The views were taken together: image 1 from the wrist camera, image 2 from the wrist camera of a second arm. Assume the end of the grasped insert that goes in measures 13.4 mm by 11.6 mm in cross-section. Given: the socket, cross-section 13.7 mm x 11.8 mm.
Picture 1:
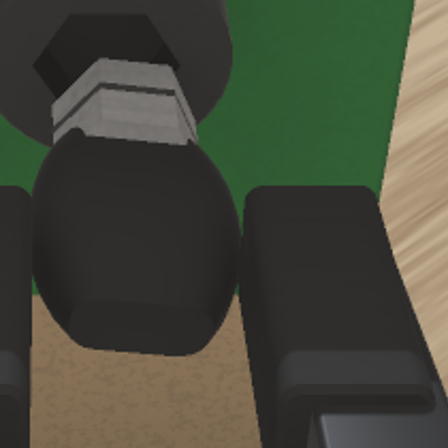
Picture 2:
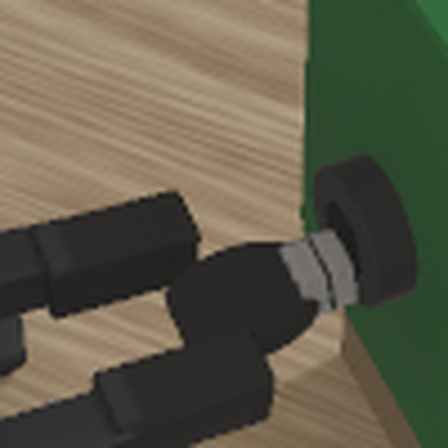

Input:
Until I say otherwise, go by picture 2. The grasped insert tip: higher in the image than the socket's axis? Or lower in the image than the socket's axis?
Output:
lower
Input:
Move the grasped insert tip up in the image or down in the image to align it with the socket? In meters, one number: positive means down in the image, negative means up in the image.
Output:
-0.004
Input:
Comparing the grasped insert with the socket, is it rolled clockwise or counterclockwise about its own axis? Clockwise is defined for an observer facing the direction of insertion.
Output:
clockwise
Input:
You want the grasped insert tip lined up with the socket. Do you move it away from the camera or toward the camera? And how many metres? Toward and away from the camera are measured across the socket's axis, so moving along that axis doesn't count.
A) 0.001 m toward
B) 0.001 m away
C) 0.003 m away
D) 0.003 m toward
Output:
D
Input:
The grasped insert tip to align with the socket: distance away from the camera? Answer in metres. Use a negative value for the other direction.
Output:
-0.003
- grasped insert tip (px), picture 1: (123, 107)
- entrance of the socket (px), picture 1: (106, 65)
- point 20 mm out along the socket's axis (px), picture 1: (112, 217)
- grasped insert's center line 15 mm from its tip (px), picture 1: (132, 221)
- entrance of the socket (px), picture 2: (343, 239)
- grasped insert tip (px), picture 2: (339, 265)
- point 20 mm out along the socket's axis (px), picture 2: (223, 283)
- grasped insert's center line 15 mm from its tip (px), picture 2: (252, 299)
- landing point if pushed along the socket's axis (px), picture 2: (346, 262)
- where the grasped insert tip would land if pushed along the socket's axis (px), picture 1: (123, 99)
